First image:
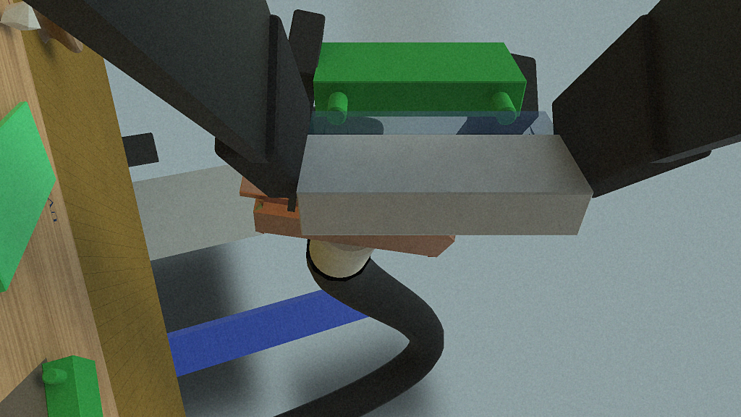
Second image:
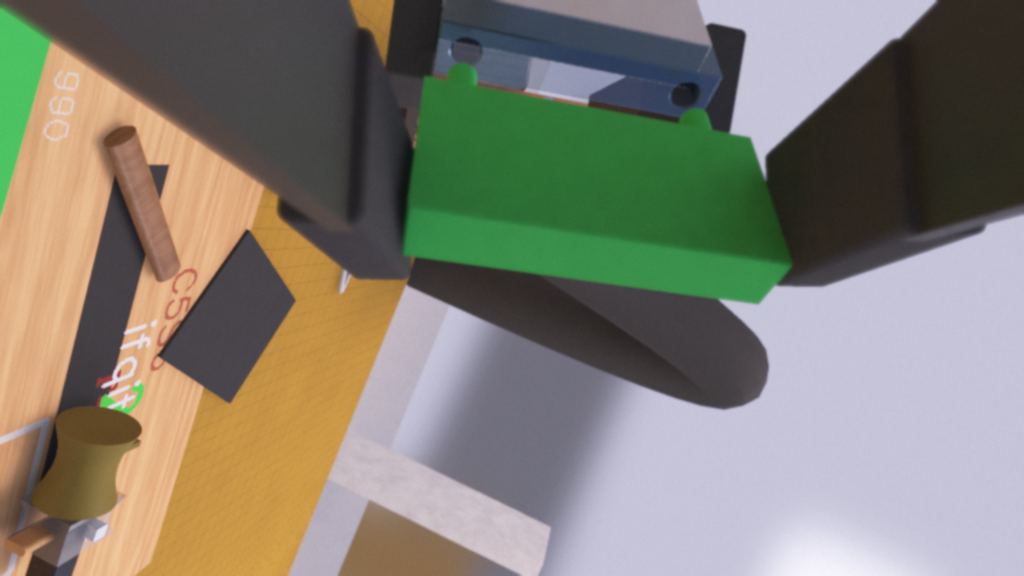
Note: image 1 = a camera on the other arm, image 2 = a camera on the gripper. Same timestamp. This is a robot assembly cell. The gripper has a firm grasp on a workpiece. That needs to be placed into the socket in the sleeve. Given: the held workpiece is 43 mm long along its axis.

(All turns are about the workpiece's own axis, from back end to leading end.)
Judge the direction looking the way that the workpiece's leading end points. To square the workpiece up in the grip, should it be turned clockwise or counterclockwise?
Counterclockwise

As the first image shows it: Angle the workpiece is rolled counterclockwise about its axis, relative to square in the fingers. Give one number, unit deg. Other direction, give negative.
12
